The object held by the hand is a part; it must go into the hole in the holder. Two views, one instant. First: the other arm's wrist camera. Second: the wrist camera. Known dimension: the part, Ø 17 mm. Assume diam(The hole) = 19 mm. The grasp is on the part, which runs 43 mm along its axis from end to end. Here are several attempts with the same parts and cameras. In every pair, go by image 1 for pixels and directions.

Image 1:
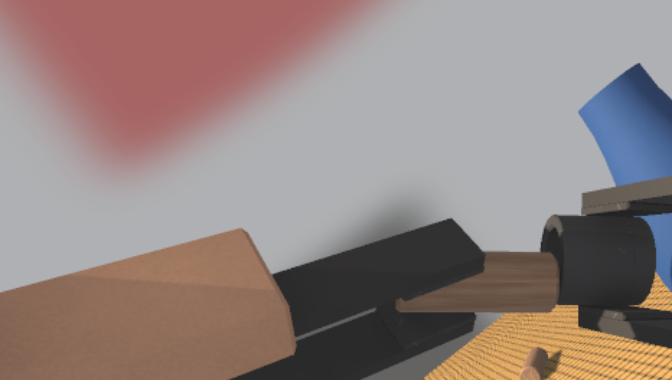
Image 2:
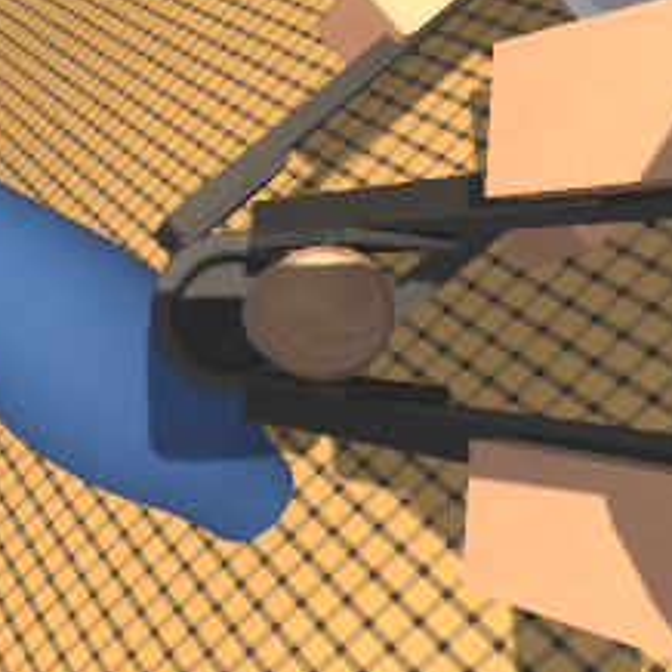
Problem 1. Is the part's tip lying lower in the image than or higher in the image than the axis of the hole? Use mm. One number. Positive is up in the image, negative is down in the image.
-7
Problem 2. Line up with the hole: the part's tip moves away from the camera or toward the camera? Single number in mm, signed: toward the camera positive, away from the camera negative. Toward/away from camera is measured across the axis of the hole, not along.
-8
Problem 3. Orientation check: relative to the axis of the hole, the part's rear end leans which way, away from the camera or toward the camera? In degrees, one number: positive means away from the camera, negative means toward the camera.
0.0
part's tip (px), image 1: (552, 282)
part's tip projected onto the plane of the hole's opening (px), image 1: (557, 282)

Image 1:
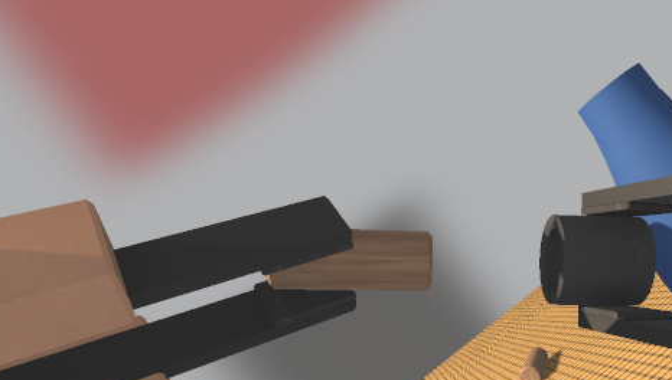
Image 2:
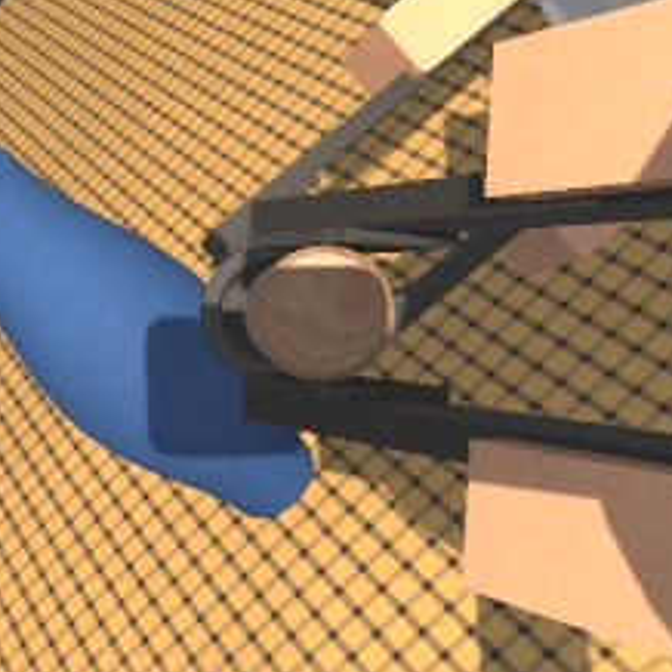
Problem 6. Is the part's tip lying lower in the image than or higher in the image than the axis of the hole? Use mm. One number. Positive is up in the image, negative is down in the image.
-1
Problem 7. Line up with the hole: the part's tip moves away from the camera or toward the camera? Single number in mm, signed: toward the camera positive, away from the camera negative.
-1
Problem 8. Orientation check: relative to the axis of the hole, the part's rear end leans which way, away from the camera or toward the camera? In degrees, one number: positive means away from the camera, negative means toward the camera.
0.6
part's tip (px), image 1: (431, 261)
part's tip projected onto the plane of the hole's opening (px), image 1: (551, 263)
